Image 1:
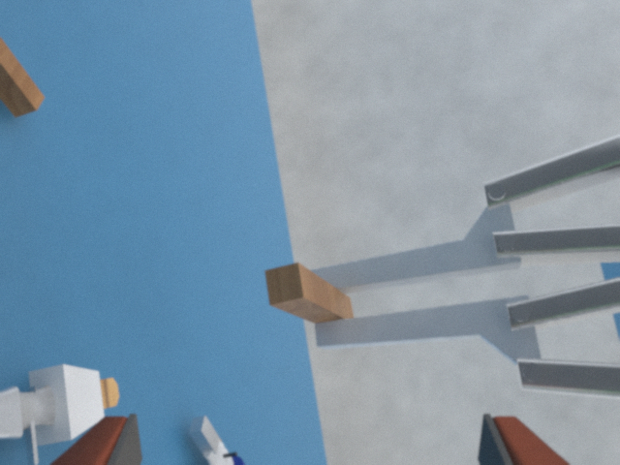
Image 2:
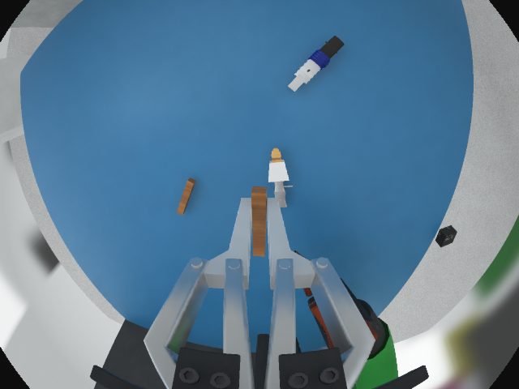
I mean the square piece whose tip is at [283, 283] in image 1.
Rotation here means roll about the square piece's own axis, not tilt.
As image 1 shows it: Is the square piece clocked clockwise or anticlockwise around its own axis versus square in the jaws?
anticlockwise
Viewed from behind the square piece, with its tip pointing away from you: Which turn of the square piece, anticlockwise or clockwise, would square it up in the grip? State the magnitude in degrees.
4 deg anticlockwise
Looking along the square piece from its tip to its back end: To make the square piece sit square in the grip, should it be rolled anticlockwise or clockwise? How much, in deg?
4 deg clockwise
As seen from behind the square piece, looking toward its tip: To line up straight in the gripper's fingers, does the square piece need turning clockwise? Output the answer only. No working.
no
